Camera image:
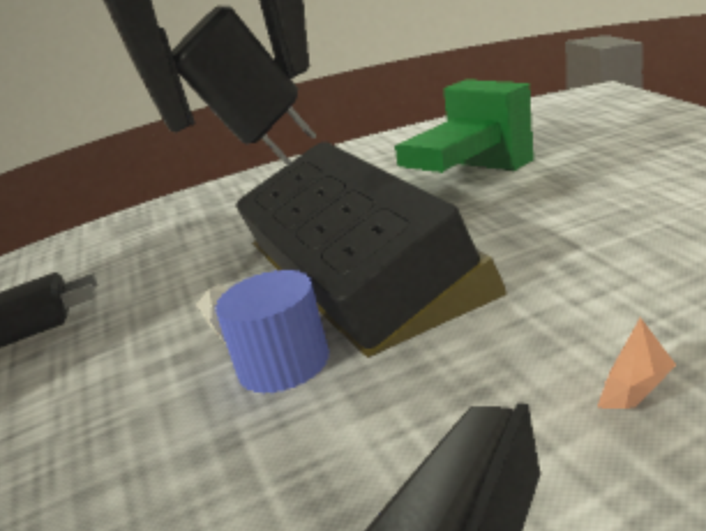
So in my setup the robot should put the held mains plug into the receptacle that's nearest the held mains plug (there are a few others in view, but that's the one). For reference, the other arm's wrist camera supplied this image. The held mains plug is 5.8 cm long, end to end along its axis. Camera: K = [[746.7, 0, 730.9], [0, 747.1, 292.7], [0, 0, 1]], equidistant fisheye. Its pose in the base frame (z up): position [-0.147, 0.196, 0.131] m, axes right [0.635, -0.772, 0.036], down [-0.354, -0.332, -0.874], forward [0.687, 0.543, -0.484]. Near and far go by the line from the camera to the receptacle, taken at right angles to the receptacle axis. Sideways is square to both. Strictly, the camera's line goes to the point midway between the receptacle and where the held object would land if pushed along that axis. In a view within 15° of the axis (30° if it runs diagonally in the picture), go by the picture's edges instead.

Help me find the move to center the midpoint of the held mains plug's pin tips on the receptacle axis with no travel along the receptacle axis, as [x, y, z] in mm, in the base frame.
[0.0, 4.8, 0.0]
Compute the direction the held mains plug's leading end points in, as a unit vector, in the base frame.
[0.53, -0.01, -0.85]
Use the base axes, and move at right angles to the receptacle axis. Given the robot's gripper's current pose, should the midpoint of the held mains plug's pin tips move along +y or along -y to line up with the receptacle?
+y
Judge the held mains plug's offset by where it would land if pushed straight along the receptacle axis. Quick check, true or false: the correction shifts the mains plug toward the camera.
False
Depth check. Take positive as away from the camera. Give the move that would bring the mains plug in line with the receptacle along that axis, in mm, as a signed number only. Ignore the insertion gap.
+4.7
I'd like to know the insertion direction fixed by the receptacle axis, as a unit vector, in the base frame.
[0.30, 0.00, -0.95]
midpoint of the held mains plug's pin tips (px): (300, 149)
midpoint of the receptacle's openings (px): (333, 218)
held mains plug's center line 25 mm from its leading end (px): (256, 100)
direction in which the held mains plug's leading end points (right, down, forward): [0.31, 0.56, 0.77]
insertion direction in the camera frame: [0.16, 0.73, 0.67]
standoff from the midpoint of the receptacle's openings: 32.2 mm
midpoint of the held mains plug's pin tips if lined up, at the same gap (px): (296, 147)
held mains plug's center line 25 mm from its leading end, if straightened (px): (270, 88)
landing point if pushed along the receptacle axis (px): (338, 221)
